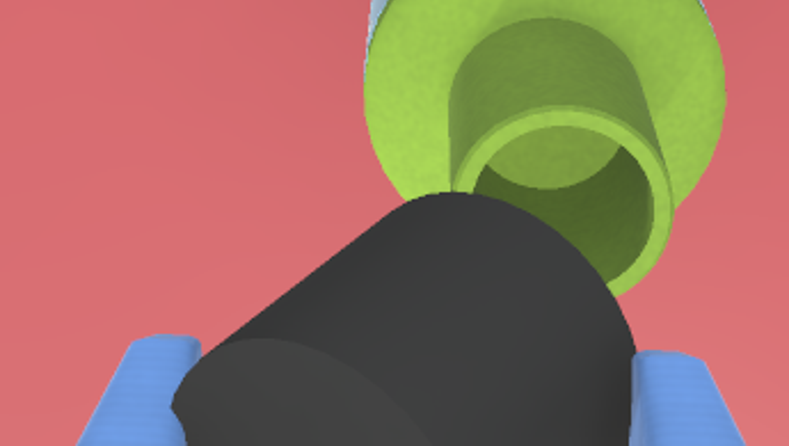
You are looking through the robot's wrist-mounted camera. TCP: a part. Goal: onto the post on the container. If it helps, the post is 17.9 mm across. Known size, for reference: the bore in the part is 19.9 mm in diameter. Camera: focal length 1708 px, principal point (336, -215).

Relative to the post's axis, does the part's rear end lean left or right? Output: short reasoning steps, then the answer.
Leading end at (492, 344)
10 mm back along its center line: (418, 417)
If it were straight, that would be at (497, 429)
The difference has a component of 78.4 px left
At about 15.52 px/mm, that's 78.4 / 15.52 = 5.1 mm
Its rear end leans asin(5.1 / 10) = 31° that way, so its leading end points right
Answer: left
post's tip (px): (562, 210)
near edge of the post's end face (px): (551, 107)
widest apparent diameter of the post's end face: 224 px
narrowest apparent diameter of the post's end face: 204 px
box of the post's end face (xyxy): [450, 106, 674, 312]
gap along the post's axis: 19.1 mm
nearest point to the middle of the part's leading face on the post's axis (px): (583, 338)
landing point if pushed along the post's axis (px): (483, 216)
